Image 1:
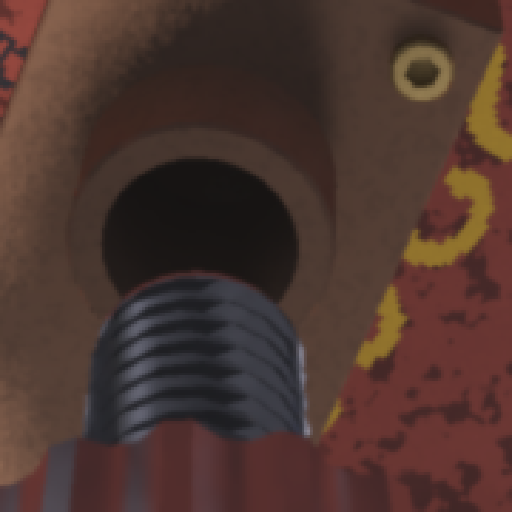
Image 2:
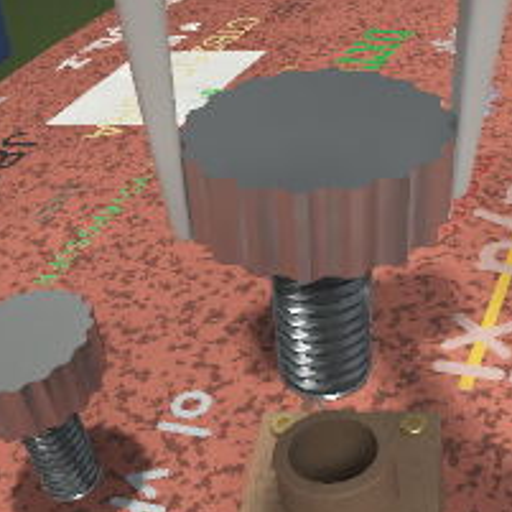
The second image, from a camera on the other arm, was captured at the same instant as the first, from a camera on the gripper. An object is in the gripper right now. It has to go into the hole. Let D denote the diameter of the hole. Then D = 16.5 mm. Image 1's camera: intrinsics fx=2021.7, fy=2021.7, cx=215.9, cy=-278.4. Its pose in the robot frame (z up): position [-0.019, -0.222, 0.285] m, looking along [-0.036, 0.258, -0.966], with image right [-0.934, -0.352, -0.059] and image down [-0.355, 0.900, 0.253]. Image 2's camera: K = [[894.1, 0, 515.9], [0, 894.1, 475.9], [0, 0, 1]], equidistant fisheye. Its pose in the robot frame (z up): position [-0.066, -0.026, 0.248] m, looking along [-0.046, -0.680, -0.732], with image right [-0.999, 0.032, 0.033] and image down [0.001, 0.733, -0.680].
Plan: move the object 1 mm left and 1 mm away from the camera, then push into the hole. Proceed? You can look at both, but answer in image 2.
No. That move goes the wrong way. Swing the object's back end 4 deg left and 3 deg away from the camera, pivoting on its leading end. Move the object 1 mm left and 1 mm towards the camera. Then slide it straight in.
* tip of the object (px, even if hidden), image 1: (196, 357)
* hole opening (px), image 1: (199, 247)
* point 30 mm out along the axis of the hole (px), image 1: (170, 467)
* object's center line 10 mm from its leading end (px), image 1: (195, 444)
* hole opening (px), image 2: (333, 449)
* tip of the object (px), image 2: (325, 371)
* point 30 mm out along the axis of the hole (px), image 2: (312, 316)
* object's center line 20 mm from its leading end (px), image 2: (321, 274)
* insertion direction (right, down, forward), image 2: [-0.03, 0.68, 0.73]
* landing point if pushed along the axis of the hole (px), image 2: (337, 445)
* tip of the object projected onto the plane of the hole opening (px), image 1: (211, 239)
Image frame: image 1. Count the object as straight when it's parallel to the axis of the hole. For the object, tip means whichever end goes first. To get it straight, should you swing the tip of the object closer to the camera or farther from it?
farther
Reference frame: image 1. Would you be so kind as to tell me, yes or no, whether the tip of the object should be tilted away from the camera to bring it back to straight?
Yes
